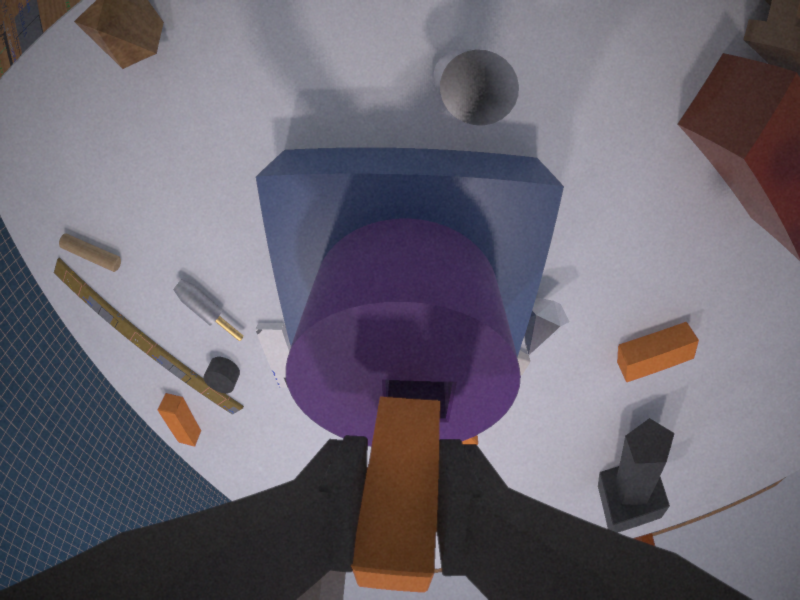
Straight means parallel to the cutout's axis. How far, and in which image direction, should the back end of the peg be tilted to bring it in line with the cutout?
2.8° to the right
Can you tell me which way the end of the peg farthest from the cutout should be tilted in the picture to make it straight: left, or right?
Right
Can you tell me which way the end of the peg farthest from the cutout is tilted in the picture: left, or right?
Left
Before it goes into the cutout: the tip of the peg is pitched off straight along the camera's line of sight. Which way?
Away from the lens
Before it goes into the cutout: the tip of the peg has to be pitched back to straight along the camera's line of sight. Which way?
Toward the lens
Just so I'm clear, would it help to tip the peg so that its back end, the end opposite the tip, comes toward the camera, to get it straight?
No
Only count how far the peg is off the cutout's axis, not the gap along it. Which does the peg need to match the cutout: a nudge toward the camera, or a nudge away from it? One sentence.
It needs a nudge toward the camera.
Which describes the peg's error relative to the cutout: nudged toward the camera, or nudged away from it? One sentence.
It's nudged away from the camera.
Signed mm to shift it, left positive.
-2 mm
